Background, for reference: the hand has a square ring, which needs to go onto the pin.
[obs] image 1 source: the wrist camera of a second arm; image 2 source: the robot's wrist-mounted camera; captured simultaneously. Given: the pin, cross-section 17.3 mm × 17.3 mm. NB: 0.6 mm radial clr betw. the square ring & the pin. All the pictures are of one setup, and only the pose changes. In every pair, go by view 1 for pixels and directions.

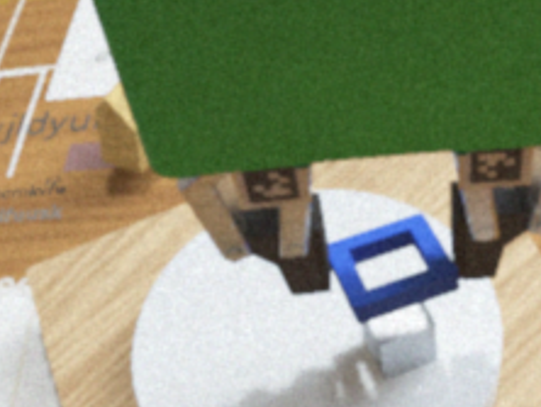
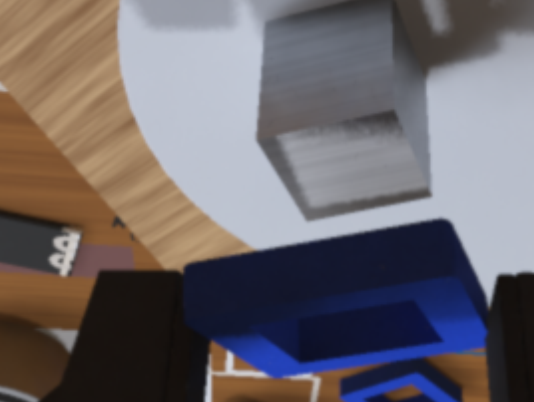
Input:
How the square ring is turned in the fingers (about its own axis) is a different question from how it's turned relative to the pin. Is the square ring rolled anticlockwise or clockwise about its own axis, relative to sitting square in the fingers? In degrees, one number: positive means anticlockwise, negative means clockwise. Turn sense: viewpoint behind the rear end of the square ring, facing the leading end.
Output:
15
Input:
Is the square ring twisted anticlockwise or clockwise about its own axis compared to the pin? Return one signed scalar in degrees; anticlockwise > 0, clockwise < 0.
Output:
-3
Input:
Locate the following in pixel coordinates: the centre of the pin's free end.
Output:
[396, 311]

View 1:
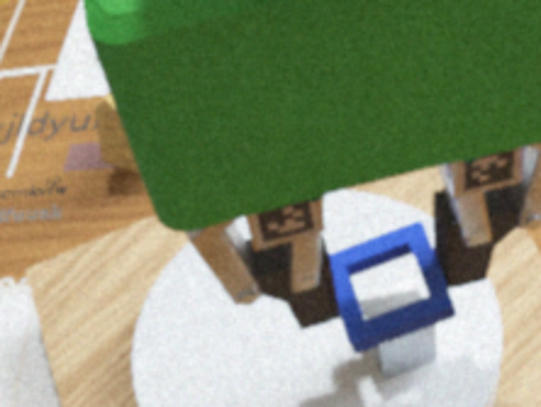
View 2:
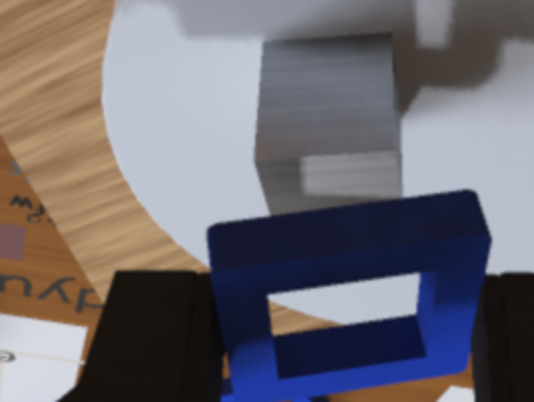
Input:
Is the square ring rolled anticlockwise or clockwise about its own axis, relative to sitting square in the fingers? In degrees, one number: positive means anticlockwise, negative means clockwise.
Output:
0
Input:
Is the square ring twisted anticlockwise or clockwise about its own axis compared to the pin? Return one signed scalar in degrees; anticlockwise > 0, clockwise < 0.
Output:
-7
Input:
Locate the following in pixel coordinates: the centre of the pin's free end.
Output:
[396, 311]
